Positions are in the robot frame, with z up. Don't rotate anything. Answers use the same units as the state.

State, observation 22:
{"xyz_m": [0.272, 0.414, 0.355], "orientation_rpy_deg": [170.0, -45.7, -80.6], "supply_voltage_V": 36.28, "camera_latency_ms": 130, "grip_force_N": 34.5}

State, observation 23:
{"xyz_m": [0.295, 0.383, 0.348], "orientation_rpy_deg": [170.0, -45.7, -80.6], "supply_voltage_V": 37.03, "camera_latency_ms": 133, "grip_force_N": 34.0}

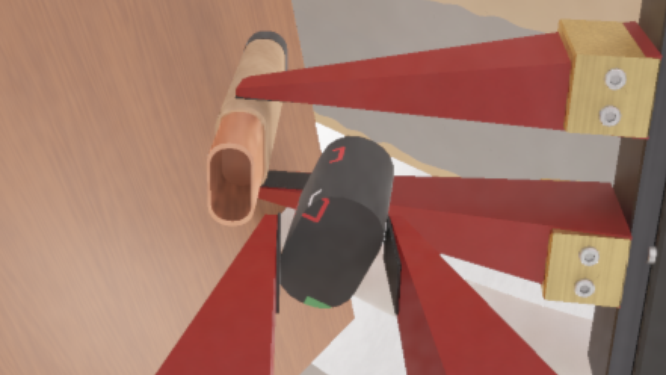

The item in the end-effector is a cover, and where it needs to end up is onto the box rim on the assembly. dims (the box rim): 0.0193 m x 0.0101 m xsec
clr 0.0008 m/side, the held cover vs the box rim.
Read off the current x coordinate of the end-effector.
0.295
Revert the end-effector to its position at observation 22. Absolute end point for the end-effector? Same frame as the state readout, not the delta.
[0.272, 0.414, 0.355]
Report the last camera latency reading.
133 ms
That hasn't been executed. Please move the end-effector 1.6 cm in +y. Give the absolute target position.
[0.295, 0.399, 0.348]
